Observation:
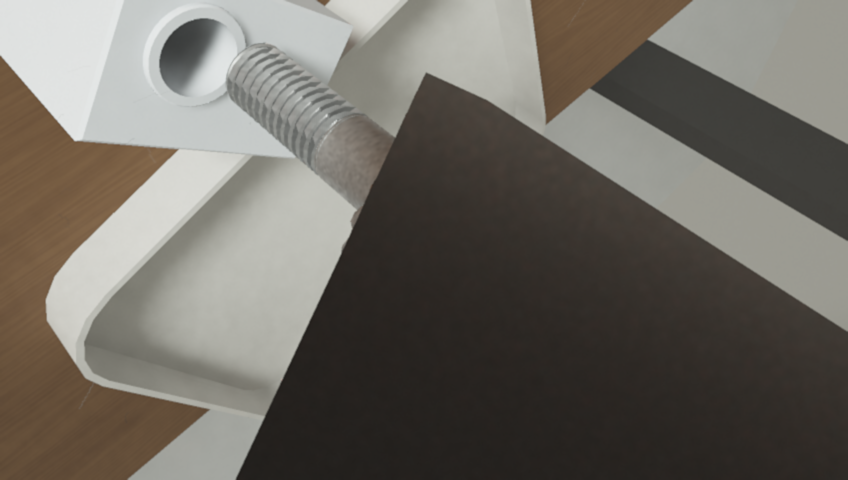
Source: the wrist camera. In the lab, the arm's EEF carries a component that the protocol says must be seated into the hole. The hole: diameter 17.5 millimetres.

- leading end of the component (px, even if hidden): (255, 74)
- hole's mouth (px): (199, 59)
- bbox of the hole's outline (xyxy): [159, 18, 236, 97]
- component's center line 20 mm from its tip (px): (310, 119)
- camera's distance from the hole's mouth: 14.1 cm
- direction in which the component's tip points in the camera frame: [-0.69, -0.58, 0.43]
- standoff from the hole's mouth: 2.9 mm
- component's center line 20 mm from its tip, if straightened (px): (310, 119)
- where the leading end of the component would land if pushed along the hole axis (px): (247, 68)
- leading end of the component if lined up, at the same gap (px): (207, 65)
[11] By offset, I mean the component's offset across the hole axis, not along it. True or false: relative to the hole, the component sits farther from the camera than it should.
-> True
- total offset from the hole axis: 12.5 mm
